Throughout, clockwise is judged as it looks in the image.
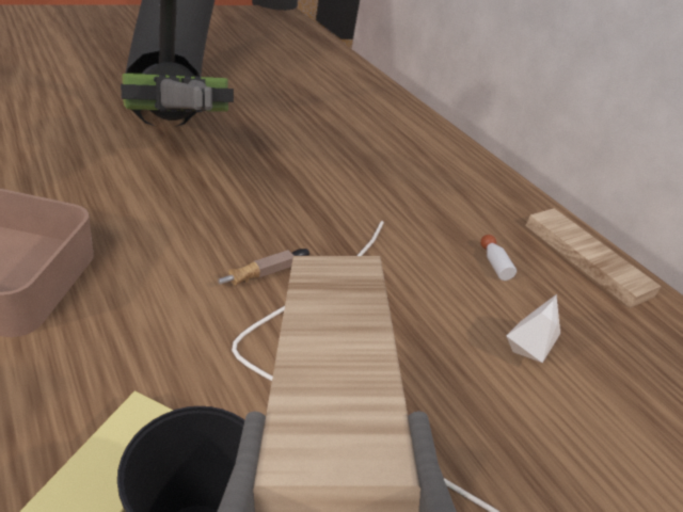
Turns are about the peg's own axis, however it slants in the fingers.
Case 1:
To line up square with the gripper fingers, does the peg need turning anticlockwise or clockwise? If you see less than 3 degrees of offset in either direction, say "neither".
neither
